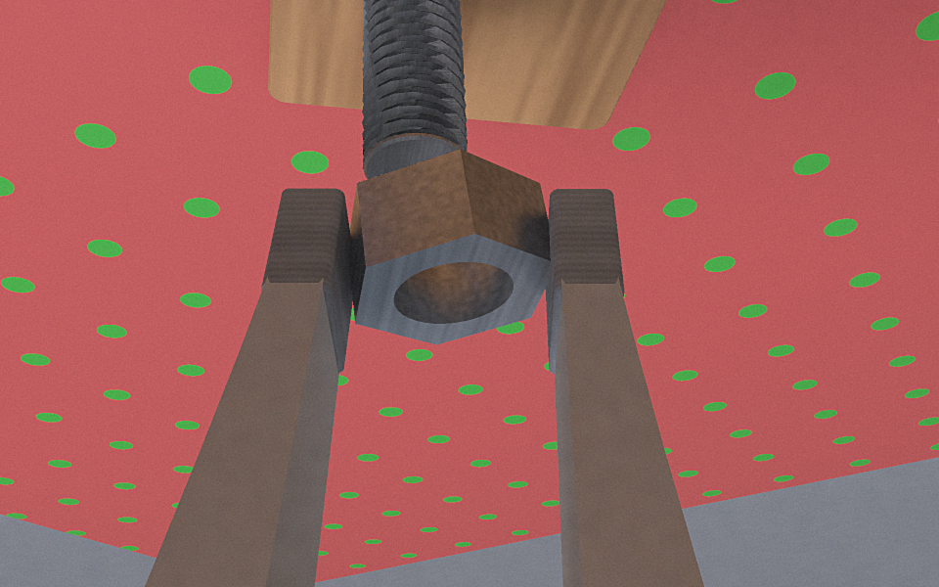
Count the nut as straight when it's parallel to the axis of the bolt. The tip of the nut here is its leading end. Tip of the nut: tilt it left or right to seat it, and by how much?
Right by 5.5°
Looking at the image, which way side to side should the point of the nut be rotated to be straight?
Right
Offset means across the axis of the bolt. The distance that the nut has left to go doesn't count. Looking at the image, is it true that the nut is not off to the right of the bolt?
No
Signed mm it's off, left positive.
-3.5 mm
